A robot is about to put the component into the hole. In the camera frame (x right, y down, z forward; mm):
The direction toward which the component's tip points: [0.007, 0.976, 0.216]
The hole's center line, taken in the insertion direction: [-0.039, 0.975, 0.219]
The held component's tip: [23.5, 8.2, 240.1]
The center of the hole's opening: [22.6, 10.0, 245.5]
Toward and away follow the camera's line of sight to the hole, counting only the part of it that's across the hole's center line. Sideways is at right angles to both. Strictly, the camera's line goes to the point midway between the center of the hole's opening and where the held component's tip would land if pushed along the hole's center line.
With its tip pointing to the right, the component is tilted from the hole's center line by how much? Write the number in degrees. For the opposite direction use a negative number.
3
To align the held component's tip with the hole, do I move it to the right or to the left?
Left
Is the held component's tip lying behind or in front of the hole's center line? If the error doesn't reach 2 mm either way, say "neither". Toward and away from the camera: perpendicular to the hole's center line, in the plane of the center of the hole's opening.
In front
